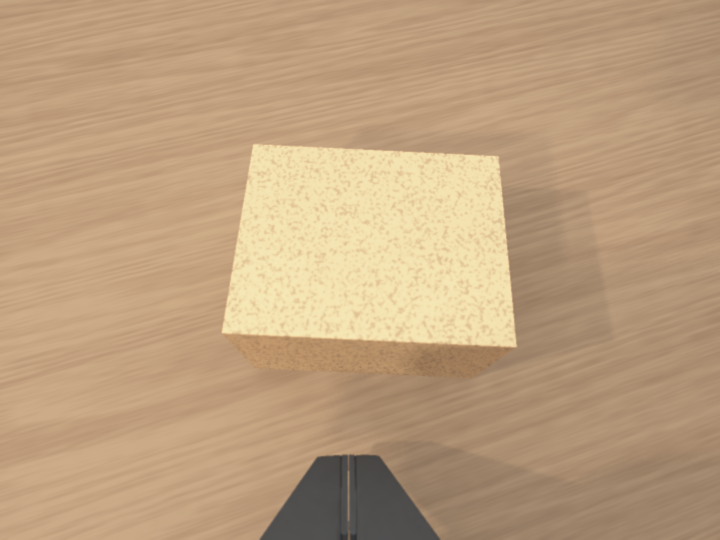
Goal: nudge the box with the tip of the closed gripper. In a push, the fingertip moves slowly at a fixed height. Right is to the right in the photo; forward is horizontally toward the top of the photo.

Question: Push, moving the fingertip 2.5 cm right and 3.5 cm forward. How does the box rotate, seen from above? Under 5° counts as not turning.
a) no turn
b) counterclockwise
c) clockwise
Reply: b

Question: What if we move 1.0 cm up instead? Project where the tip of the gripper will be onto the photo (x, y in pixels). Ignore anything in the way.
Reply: (348, 462)

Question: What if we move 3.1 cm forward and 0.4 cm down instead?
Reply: (349, 346)
